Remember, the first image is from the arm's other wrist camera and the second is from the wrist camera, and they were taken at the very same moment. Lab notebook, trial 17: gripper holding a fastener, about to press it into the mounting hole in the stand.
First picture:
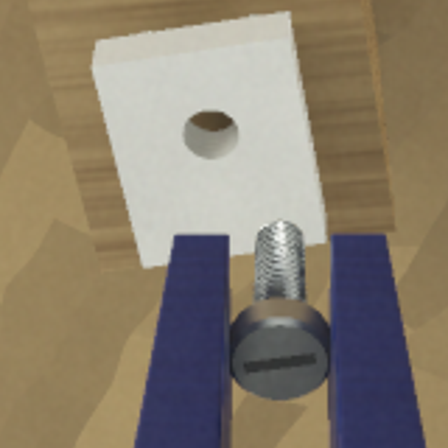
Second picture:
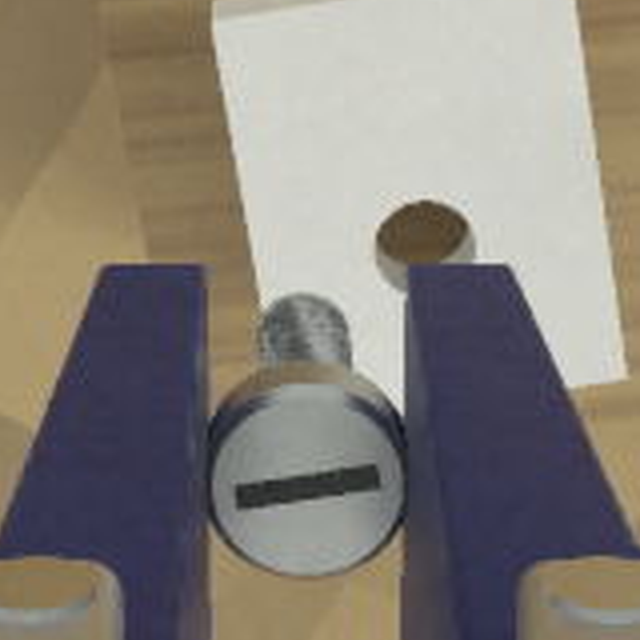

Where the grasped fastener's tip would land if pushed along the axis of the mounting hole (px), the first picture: x=280, y=145
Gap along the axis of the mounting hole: 22.0 mm
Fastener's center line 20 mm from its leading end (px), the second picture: x=306, y=459
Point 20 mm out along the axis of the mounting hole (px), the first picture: x=205, y=219
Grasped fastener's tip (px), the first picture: x=280, y=239
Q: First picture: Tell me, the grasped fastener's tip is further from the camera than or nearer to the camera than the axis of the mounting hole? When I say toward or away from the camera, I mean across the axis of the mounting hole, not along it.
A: Further
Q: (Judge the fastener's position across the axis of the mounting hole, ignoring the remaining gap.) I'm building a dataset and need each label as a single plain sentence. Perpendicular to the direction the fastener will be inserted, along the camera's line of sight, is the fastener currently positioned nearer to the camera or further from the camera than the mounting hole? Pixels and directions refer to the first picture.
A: It is positioned further from the camera.
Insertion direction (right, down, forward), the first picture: [0.00, -0.56, 0.83]
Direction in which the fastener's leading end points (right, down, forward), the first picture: [0.00, -0.56, 0.83]
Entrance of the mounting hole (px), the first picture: x=211, y=134
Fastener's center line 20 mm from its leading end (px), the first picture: x=280, y=341
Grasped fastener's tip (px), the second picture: x=303, y=334
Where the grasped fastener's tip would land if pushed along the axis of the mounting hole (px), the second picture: x=300, y=228
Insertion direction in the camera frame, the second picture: [0.00, -0.27, 0.96]
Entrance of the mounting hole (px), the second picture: x=425, y=249
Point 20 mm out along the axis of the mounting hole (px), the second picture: x=442, y=346
